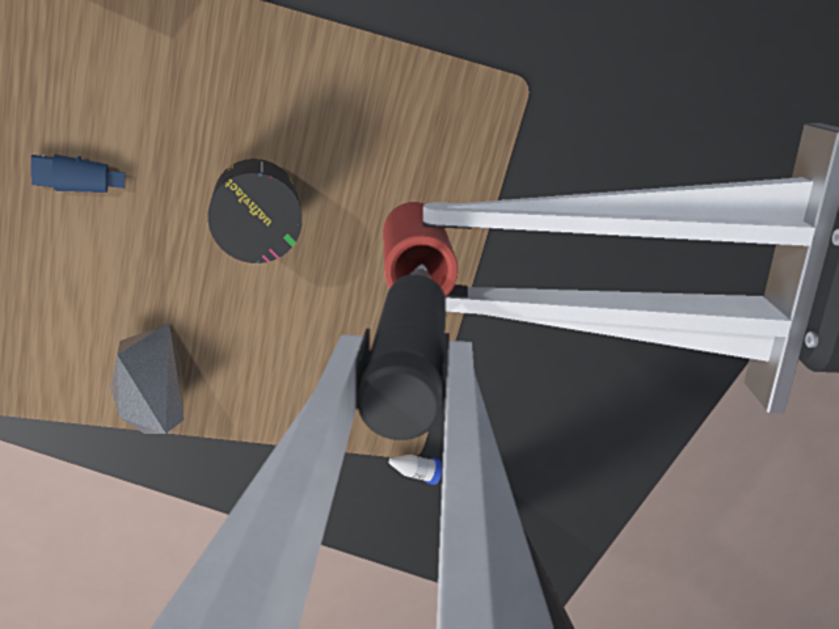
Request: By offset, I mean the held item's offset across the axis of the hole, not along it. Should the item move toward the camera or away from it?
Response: away
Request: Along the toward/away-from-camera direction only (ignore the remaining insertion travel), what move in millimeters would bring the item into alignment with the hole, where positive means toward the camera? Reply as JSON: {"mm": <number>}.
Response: {"mm": -2.4}
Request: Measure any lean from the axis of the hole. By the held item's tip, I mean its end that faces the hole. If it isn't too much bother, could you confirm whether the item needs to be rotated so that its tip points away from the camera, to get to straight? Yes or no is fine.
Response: No
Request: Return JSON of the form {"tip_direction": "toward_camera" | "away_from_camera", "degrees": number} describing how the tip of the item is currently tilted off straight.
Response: {"tip_direction": "away_from_camera", "degrees": 2}
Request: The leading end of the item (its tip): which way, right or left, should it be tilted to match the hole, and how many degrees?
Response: Left, 7°
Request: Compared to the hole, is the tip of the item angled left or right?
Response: Right.
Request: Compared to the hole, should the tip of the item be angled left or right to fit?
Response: Left.
